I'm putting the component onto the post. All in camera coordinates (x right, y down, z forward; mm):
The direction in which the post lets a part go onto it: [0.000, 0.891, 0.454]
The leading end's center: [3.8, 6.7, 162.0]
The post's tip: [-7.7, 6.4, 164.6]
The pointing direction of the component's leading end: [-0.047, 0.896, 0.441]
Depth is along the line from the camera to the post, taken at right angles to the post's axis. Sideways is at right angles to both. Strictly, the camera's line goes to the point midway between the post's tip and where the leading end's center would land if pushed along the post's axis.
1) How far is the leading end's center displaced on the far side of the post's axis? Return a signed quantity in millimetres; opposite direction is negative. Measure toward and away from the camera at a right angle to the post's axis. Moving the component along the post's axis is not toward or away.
-2.6

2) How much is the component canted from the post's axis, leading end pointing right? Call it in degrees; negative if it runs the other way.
-3

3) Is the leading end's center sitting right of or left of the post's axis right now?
right

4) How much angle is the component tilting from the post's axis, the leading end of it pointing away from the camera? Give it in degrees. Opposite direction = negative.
-1
